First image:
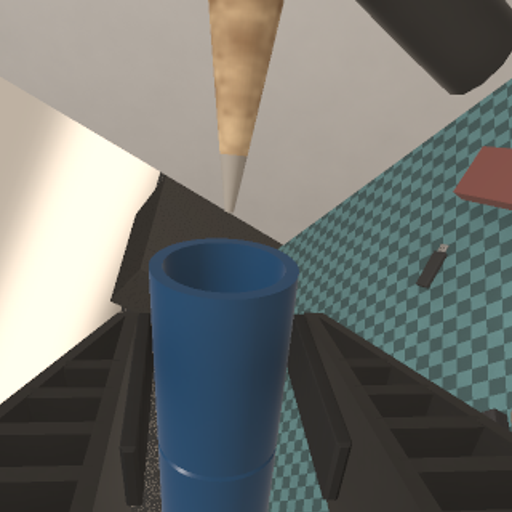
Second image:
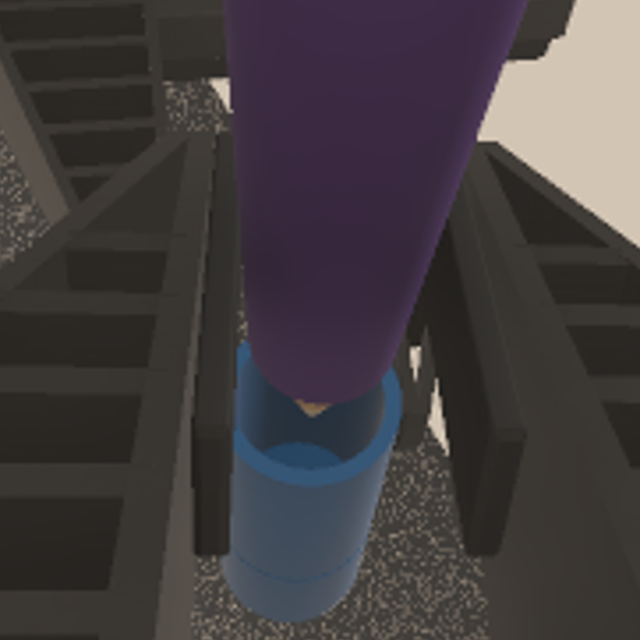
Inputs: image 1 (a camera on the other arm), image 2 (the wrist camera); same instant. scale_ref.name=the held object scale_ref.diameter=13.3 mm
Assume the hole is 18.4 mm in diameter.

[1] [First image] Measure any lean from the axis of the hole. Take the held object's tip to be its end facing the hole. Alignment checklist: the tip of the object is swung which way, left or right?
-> left
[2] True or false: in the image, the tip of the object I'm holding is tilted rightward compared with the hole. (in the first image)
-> False
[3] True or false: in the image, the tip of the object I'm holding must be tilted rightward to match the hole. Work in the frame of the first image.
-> True
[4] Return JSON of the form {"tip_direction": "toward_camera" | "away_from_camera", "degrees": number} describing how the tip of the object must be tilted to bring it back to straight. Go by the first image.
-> {"tip_direction": "away_from_camera", "degrees": 13}
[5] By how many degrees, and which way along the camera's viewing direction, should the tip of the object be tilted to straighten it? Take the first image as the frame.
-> 13° away from the camera
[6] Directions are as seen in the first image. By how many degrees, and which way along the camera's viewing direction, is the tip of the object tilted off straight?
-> 13° toward the camera
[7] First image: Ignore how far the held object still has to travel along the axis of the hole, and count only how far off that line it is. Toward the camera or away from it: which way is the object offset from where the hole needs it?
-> Away
